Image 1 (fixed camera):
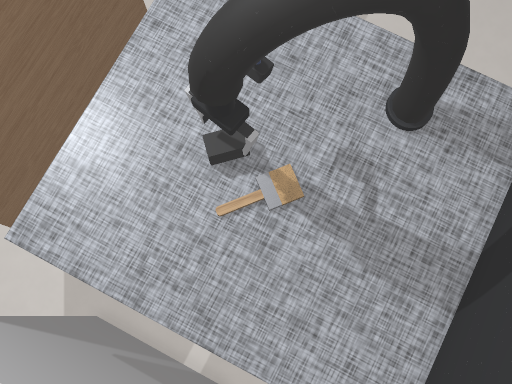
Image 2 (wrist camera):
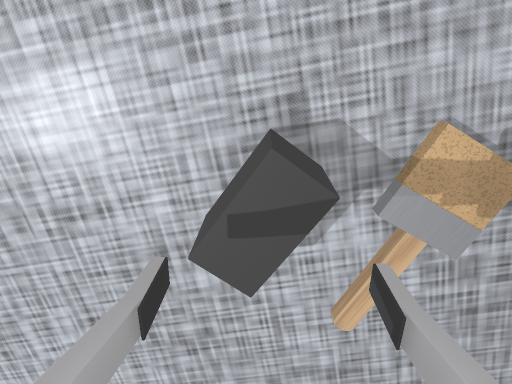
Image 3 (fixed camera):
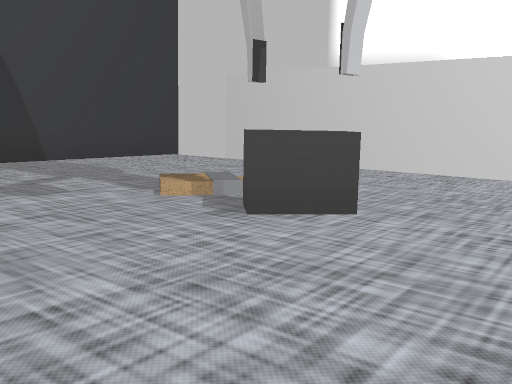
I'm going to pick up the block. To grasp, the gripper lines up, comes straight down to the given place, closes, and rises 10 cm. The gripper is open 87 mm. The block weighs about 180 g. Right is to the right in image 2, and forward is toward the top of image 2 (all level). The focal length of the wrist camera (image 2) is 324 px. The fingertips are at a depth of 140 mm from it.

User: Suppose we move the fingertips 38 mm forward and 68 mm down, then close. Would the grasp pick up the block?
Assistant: No

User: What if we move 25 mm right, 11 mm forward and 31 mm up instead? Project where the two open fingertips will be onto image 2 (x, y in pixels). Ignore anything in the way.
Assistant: (214, 298) and (481, 307)
